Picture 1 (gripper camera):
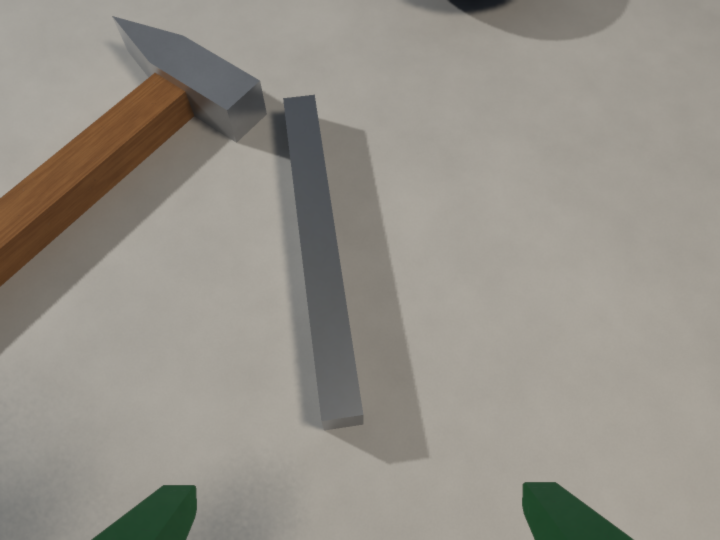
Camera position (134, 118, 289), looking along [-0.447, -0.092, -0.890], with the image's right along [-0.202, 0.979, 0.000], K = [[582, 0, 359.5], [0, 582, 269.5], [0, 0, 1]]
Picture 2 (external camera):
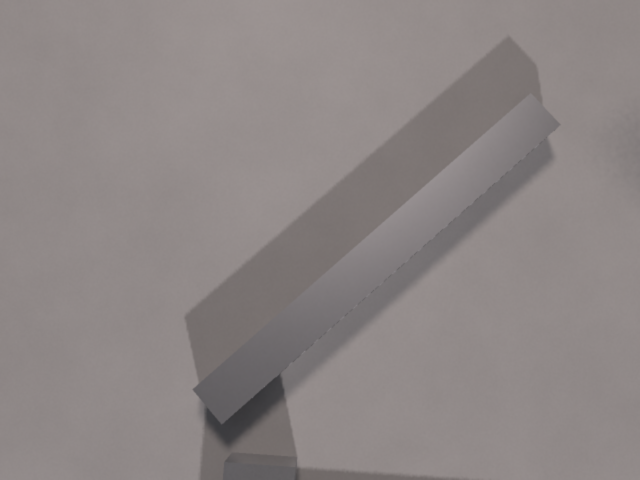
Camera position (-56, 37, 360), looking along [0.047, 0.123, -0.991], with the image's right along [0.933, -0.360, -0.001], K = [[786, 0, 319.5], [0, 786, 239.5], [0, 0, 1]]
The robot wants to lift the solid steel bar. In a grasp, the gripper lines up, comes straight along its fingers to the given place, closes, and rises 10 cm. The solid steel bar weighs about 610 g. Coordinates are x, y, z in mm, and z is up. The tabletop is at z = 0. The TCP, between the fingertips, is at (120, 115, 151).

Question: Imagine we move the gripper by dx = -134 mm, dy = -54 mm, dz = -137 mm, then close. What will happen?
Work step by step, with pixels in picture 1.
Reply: Open fingertips: (245, 244) and (378, 243)
Their height above the table: 14 mm
Way in: clear.
The fingers overlap it by 10 mm from their tips.
Width at the pads: 20 mm
Once gripped, the pads press on it about 10° from head-on.
Weight: about 610 g
Center of mass: (318, 243)
The pads can hold that.
Answer: It's held firmly, and lifts cleanly.
